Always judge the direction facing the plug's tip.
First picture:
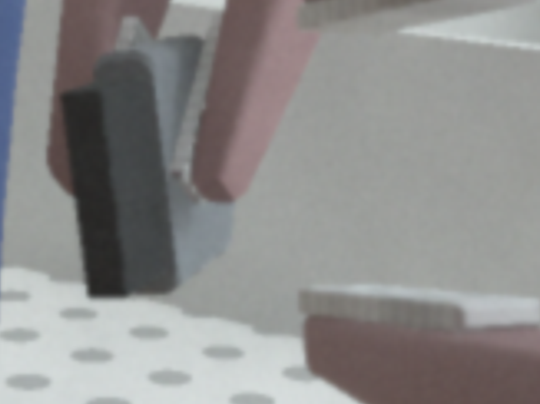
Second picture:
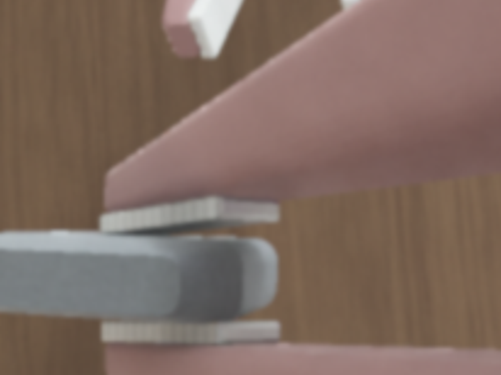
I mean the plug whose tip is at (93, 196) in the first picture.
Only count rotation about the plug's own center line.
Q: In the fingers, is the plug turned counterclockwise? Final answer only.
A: Yes
